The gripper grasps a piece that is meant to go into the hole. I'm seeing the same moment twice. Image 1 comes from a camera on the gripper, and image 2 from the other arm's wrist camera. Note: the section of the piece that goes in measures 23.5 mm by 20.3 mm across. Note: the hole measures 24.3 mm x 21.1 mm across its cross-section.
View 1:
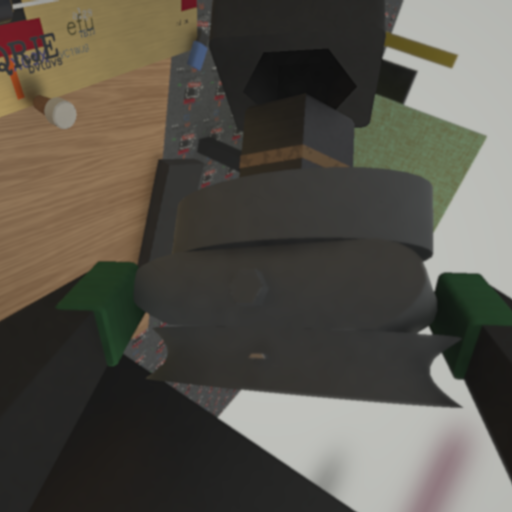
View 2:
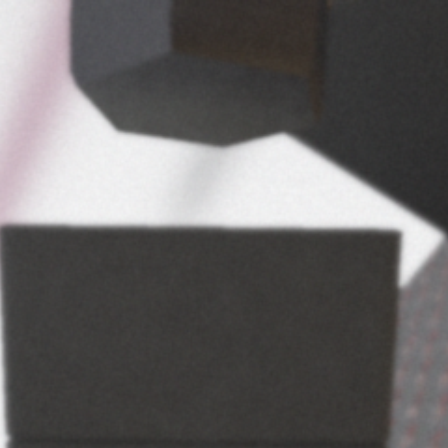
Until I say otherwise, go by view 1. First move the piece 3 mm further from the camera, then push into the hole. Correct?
Not yet. Turn the piece 18° clockwise, as seen from its tail end. Then make that move, and guide it straight in.
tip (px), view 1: [296, 130]
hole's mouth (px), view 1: [298, 89]
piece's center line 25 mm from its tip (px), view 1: [288, 251]
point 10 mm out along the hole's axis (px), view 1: [297, 131]
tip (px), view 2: [201, 107]
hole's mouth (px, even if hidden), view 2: [199, 256]
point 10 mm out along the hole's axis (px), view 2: [201, 143]
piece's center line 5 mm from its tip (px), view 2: [204, 45]
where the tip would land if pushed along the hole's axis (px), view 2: [199, 250]
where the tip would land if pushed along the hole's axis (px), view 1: [297, 78]
